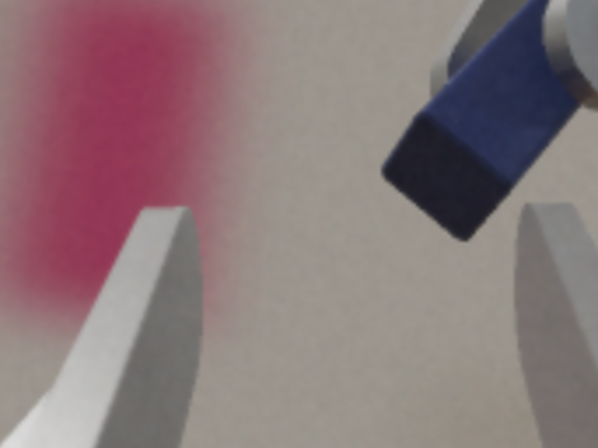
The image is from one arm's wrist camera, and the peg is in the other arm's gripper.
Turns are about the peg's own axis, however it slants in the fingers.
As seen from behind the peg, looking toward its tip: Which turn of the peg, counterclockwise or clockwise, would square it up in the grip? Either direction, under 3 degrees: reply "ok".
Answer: counterclockwise
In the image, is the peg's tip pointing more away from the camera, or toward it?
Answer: toward
